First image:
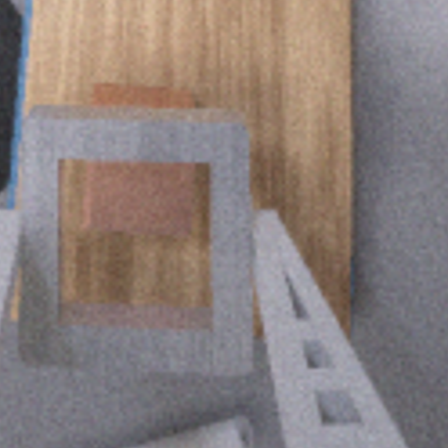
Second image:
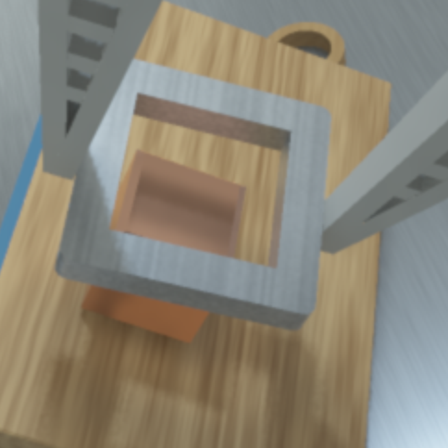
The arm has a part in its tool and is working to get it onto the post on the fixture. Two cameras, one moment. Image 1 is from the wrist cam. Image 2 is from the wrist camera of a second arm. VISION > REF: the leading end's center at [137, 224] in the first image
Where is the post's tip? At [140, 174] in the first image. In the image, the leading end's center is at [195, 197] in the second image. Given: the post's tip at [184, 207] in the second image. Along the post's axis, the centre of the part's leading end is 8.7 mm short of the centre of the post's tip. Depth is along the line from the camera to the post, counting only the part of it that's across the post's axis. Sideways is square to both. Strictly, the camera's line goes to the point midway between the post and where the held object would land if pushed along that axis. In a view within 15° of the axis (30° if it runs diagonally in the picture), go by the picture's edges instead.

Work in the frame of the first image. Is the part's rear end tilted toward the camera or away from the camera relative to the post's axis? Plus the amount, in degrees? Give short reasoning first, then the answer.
If it were straight, the part would be seen about 19° from end-on
It's seen about 26° from end-on
Its rear end leans 26 - 19 = 7° away from the camera, so its leading end points toward the camera
=> 7° away
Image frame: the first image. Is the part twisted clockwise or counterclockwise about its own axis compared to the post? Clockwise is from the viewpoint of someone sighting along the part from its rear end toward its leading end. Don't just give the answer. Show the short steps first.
Across its leading end, its midline runs from [27, 220] to [249, 228]
Matched to the post, that would run from [27, 213] to [248, 235]
So it's rolled about 4° counterclockwise
=> counterclockwise
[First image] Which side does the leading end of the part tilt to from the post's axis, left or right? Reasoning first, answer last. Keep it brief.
Leading end at [137, 224]
10 mm back along its center line: [132, 257]
If it were straight, that would be at [137, 249]
The difference has a component of 4.7 px left
At about 6.42 px/mm, that's 4.7 / 6.42 = 0.7 mm
Its rear end leans asin(0.7 / 10) = 4° that way, so its leading end points right
=> right
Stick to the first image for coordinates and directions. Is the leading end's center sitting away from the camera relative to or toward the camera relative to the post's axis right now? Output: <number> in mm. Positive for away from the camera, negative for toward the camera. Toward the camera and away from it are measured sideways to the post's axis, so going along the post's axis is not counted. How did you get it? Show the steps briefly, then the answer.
The first image: leading end at [137, 224], post at [140, 174]
The second image: leading end at [195, 197], post at [184, 207]
Let g be the gap along the axis, d the offset away from the first image's camera, and s the offset to the right in the first image
s ≈ -0.6 mm
In the first image it looks 7.1 mm out along the axis: 0.29 g + 0.96 d + 0.01 s = 7.1
In the second image it looks 2.0 mm out along the axis: 0.65 g - 0.73 d + 0.21 s = 2.0
Solving: g = 8.6 mm, d = 4.8 mm
=> 4.8
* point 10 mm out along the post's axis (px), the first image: [140, 195]
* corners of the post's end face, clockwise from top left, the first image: [97, 120], [188, 126], [184, 230], [90, 223]
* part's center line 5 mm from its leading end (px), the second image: [203, 180]
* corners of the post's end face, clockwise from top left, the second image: [145, 152], [240, 185], [225, 264], [125, 230]
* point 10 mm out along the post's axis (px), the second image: [204, 170]
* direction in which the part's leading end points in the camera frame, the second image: [-0.23, 0.54, 0.81]
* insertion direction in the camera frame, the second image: [-0.31, 0.61, 0.73]
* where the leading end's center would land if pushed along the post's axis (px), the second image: [178, 229]
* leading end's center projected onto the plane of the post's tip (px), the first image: [136, 204]
